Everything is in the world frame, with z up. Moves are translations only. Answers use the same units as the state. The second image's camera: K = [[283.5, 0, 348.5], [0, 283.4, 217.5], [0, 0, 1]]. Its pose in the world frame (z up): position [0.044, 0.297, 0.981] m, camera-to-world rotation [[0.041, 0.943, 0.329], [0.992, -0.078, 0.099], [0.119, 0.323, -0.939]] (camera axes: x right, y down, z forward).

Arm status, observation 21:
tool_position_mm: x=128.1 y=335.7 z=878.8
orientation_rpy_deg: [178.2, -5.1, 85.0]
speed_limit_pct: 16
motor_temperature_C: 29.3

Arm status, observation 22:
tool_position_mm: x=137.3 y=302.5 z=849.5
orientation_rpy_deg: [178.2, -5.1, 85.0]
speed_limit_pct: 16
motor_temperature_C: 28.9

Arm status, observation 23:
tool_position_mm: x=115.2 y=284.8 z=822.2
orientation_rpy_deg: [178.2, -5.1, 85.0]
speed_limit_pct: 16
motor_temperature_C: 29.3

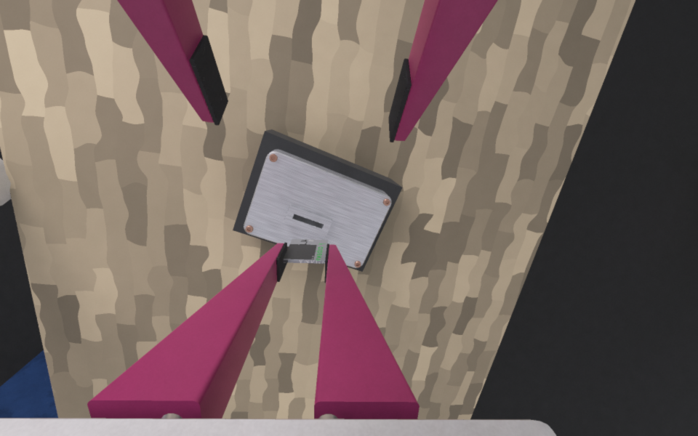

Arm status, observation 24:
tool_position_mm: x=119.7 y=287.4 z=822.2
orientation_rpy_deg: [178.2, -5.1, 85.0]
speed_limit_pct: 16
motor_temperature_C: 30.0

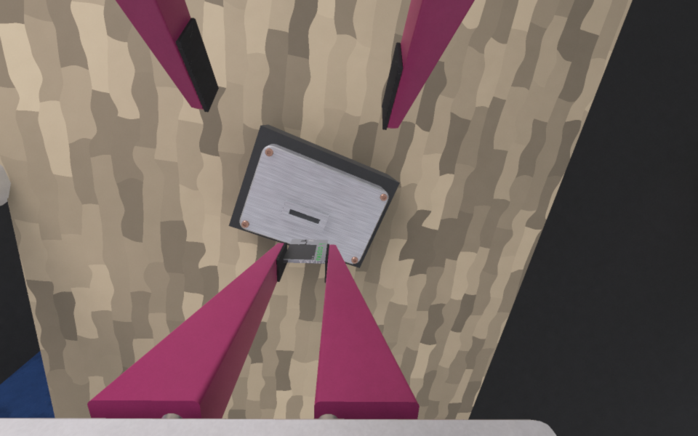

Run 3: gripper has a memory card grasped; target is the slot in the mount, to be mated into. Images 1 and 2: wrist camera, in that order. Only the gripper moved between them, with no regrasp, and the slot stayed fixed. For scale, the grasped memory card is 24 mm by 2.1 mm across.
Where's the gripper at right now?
x=119.7 y=287.4 z=822.2
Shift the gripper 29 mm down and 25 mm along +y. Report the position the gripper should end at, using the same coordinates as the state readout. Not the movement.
x=119.7 y=312.4 z=793.2
